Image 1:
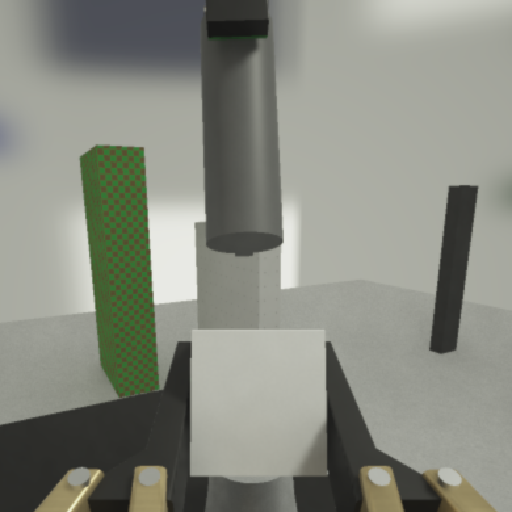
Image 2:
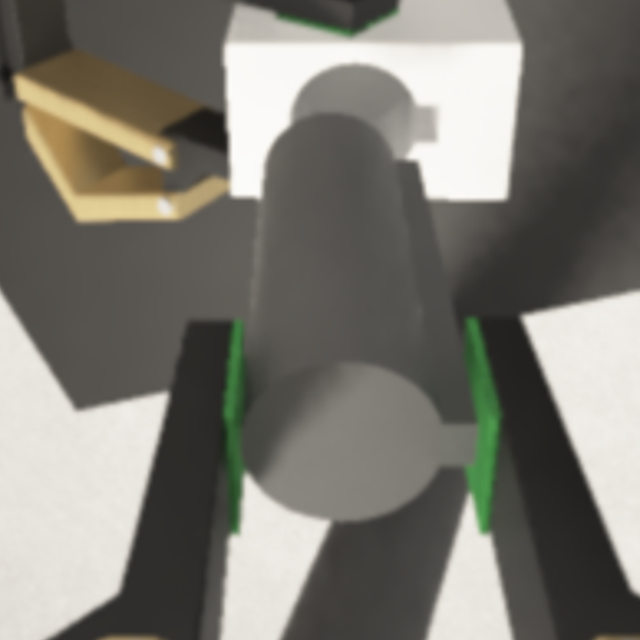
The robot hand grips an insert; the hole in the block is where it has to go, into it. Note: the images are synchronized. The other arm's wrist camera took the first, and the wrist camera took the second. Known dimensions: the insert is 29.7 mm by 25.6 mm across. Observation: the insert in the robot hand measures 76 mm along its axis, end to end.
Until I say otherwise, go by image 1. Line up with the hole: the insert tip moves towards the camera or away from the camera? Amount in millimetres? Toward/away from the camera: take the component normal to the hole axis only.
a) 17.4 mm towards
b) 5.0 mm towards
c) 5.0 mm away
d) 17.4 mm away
c
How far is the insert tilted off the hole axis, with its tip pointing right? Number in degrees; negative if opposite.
2.1
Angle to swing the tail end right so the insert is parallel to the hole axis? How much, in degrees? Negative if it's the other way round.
2.1
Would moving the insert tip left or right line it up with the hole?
right
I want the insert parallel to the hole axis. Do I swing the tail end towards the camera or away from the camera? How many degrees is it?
towards, 1.9°
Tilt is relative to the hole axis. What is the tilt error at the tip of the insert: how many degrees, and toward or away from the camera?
1.9° toward the camera
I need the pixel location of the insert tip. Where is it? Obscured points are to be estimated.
x=244, y=243
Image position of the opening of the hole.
x=254, y=332
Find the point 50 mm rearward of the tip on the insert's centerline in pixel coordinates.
x=239, y=101
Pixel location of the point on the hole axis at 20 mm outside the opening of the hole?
x=253, y=273
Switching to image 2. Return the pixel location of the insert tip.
x=329, y=175
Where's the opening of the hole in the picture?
x=353, y=124
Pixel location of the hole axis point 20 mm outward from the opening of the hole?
x=354, y=167
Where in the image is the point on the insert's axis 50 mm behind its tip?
x=336, y=325
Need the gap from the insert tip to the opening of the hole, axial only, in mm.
29.1 mm
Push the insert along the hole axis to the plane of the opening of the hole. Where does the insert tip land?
x=331, y=110
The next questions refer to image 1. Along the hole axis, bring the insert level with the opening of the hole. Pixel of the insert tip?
x=244, y=332
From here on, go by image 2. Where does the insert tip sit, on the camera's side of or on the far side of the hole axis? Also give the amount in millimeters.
camera's side, 3.2 mm
